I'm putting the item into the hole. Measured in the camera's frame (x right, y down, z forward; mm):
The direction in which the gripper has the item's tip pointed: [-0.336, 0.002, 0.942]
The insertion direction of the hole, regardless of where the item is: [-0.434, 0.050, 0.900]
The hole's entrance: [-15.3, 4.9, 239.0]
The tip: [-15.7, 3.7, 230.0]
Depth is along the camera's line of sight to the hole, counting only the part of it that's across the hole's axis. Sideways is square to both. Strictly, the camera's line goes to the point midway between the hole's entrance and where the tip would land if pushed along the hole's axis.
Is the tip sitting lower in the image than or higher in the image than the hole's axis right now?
higher
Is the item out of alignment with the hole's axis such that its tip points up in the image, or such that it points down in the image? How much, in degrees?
2.2 degrees up
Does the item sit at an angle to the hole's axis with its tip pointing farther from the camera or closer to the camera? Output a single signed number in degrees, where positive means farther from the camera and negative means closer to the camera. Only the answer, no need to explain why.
6.3
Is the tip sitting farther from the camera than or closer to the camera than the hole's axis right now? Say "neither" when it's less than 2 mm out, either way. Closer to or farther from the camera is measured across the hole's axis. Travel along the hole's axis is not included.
closer
